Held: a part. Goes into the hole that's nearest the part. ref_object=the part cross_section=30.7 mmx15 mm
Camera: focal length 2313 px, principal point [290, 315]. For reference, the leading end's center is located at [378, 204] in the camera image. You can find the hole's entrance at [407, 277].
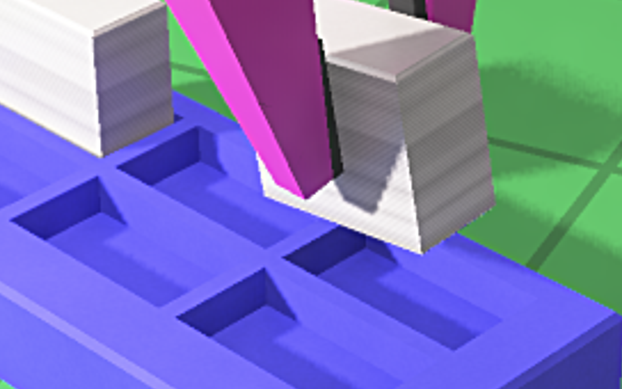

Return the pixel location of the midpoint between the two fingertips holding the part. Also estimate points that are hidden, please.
[373, 134]
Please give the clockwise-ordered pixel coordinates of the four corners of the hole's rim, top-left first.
[281, 257], [365, 210], [538, 298], [453, 351]
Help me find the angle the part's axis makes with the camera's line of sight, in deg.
60
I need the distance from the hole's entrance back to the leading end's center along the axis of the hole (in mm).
9
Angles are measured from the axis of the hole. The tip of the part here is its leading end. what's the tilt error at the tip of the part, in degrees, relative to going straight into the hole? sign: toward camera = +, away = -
+2°
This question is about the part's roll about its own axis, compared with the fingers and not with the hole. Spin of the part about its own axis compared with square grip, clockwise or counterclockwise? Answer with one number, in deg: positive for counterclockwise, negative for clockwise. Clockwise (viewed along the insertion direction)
+1
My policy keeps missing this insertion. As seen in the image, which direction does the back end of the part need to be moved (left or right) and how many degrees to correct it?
Right, 8 degrees
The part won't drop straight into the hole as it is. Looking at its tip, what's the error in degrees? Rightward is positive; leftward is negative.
+8°
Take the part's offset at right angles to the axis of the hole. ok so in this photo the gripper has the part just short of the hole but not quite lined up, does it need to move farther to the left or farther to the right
farther to the right
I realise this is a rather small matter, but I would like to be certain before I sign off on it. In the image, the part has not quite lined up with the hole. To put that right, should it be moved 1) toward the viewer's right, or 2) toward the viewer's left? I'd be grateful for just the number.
1
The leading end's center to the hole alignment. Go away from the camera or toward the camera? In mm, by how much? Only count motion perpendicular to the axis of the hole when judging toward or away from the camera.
5 mm toward
